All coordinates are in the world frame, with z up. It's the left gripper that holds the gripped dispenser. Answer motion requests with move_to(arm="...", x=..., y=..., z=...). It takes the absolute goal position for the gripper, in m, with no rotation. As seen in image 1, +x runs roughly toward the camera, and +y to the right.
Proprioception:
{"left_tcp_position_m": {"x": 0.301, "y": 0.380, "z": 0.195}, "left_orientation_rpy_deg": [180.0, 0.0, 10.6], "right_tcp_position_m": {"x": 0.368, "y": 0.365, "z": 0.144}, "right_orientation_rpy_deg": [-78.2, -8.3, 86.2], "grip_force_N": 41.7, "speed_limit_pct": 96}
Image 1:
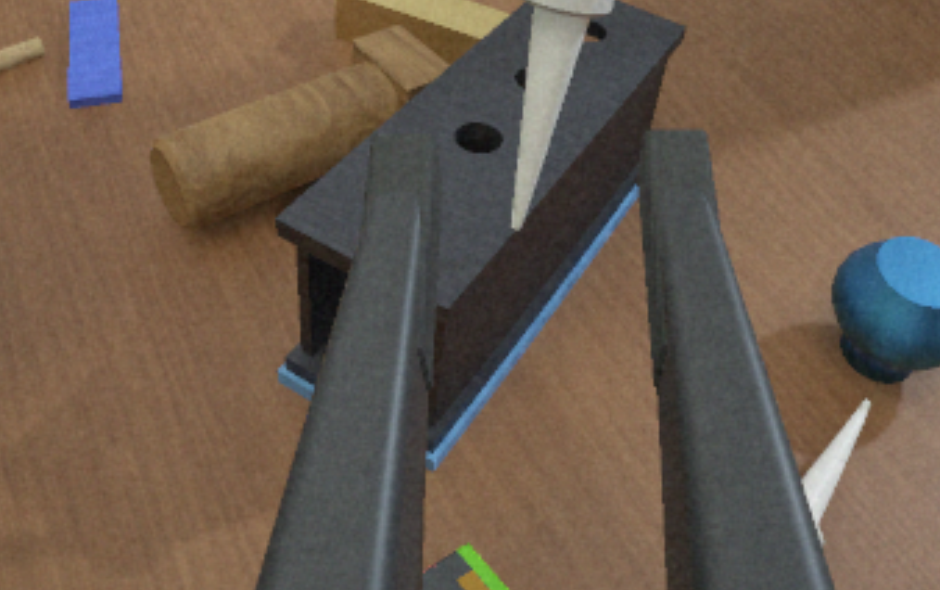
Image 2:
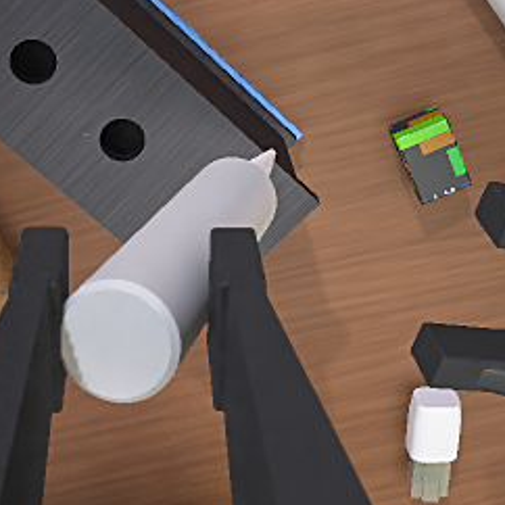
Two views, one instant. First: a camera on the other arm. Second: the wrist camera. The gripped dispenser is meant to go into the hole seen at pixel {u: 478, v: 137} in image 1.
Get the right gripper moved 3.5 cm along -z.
move_to(arm="right", x=0.368, y=0.365, z=0.109)
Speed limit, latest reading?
96%
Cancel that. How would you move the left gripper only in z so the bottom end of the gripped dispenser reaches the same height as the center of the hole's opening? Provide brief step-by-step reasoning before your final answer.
Now at {"x": 0.301, "y": 0.380, "z": 0.195}
Move by {"x": 0.000, "y": 0.000, "z": -0.006}
x: 0.301 + 0.000 = 0.301
y: 0.380 + 0.000 = 0.380
z: 0.195 - 0.006 = 0.189
Final answer: move_to(arm="left", x=0.301, y=0.380, z=0.189)
